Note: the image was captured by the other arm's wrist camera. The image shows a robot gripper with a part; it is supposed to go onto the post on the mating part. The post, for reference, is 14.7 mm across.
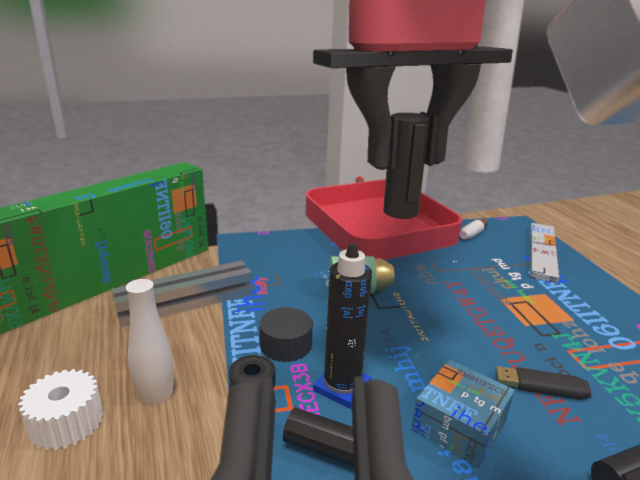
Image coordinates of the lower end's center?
[400, 211]
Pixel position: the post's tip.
[352, 245]
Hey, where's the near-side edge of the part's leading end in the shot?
[400, 219]
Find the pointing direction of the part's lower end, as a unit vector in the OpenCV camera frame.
[-0.02, 0.89, 0.46]
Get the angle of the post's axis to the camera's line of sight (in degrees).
63°
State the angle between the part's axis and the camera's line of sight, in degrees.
67°
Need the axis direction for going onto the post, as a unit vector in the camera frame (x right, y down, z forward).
[-0.04, 0.89, 0.45]
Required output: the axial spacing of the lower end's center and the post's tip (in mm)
17.2 mm
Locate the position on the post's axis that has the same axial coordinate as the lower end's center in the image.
[355, 214]
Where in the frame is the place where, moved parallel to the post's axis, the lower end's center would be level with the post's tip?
[397, 241]
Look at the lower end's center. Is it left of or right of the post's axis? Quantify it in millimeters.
right, 22.6 mm
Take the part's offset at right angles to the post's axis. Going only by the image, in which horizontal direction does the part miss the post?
Rightward
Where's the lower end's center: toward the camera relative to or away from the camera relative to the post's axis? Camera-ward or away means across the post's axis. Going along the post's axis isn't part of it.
away
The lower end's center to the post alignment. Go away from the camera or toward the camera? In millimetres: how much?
toward, 8.7 mm
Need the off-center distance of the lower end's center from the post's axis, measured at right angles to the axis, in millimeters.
24.3 mm
